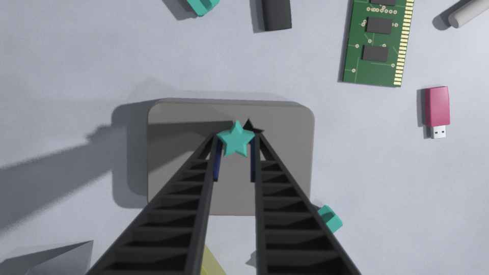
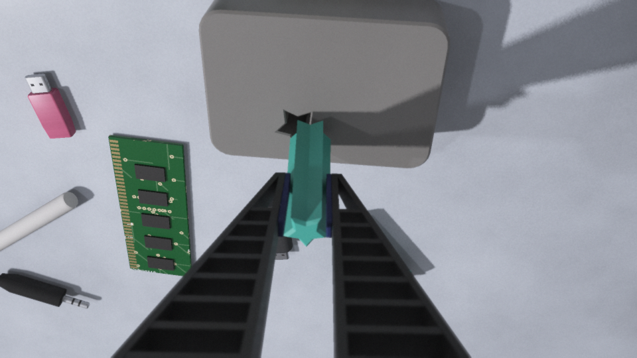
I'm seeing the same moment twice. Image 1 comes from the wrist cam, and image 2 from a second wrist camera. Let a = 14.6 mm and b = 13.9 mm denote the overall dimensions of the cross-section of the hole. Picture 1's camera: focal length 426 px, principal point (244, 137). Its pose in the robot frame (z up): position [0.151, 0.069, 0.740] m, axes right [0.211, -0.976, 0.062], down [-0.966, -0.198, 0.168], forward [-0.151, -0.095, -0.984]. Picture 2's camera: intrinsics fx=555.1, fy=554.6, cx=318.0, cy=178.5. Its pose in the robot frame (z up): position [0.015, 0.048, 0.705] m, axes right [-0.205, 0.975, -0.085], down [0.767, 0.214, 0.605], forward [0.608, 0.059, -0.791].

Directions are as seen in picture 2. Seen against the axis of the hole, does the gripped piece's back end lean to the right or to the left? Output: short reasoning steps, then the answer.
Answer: Tip at (310, 132)
30 mm back along its center line: (307, 194)
If it were straight, that would be at (300, 185)
The difference has a component of 8.7 px to the right
At about 3.28 px/mm, that's 8.7 / 3.28 = 2.7 mm
Its back end leans asin(2.7 / 30) = 5° that way, so its tip points to the left
Answer: Right

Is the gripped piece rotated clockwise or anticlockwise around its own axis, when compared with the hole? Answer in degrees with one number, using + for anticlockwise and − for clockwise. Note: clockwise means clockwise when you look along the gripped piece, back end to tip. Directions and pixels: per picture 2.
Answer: 1

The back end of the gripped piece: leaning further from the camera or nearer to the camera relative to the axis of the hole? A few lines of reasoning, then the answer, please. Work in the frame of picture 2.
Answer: If it were straight, the gripped piece would be seen about 33° from end-on
It's seen about 40° from end-on
Its back end leans 40 - 33 = 7° further from the camera, so its tip points nearer to the camera
Answer: Further

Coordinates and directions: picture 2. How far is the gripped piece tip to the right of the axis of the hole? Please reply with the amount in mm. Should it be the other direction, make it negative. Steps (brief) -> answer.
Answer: Tip at (310, 132), hole at (297, 127)
Gap along the axis ≈ 2.7 mm
Pushed straight in, it lands at (311, 127)
Its miss has a component of 13.3 px to the right
Scale that way ≈ 2.86 px/mm
Offset = 13.3 / 2.86 = 4.7 mm
Answer: 4.7
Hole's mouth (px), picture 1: (247, 135)
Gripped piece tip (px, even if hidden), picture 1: (237, 136)
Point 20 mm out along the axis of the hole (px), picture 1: (250, 142)
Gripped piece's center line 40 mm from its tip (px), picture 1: (235, 140)
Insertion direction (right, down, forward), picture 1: [-0.06, -0.17, 0.98]
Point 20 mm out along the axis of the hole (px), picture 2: (290, 160)
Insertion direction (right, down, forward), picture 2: [0.08, -0.61, 0.79]
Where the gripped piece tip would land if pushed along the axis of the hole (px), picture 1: (237, 135)
